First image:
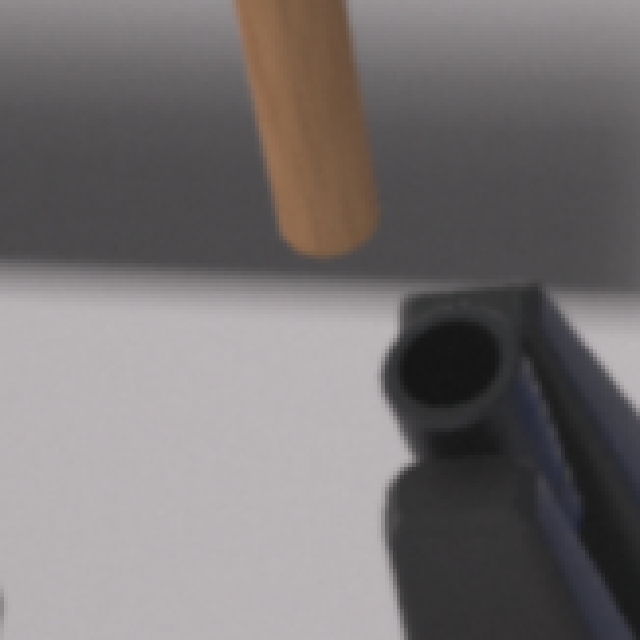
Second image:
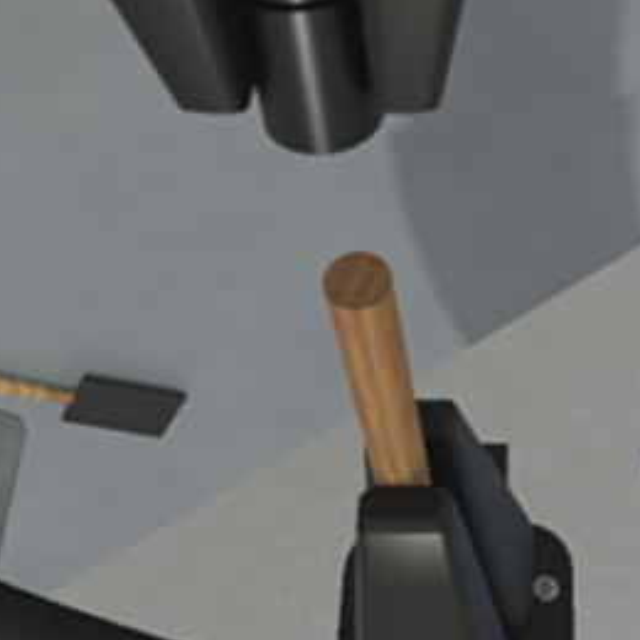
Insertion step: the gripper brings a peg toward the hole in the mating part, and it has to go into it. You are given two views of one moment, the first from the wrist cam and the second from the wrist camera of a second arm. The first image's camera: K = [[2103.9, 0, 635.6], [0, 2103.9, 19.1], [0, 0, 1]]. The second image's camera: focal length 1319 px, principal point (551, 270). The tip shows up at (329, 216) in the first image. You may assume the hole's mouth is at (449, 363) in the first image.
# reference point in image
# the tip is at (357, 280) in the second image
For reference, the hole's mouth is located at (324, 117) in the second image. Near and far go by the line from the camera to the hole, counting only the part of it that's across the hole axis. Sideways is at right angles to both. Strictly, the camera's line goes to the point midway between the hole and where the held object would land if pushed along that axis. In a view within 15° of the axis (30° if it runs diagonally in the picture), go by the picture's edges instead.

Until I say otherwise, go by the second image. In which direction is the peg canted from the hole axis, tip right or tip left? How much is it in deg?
Left, 2°
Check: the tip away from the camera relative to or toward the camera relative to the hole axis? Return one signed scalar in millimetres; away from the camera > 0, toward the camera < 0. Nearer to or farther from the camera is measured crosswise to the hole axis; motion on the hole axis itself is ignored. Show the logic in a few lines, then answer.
The second image: tip at (357, 280), hole at (324, 117)
The first image: tip at (329, 216), hole at (449, 363)
Let g be the gap along the axis, d the offset away from the second image's camera, and s the offset to the right in the second image
s ≈ 0.5 mm
In the second image it looks 15.9 mm out along the axis: 0.76 g - 0.65 d = 15.9
In the first image it looks -3.6 mm across the axis (right is positive): 0.82 d + 0.57 s = -3.6
Solving: g = 16.9 mm, d = -4.7 mm
Answer: -4.7
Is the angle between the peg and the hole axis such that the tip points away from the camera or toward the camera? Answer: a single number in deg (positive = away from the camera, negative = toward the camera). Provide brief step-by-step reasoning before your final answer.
Tip at (357, 280)
30 mm back along its center line: (388, 418)
If it were straight, that would be at (386, 456)
The difference has a component of 35.2 px away from the camera
At about 7.14 px/mm, that's 35.2 / 7.14 = 4.9 mm
Its rear end leans asin(4.9 / 30) = 9° that way, so its tip points toward the camera
Answer: -9
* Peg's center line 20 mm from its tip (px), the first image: (293, 19)
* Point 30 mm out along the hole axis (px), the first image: (339, 102)
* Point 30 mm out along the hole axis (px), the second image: (360, 331)
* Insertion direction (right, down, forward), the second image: [0.00, -0.67, -0.74]
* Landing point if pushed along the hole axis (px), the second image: (336, 151)
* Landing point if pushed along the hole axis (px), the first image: (391, 352)
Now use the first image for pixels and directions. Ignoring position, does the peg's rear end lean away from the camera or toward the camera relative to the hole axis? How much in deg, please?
Toward, 4°
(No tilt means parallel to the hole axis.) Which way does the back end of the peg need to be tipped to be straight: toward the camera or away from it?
The back end needs to be tipped away from the camera.
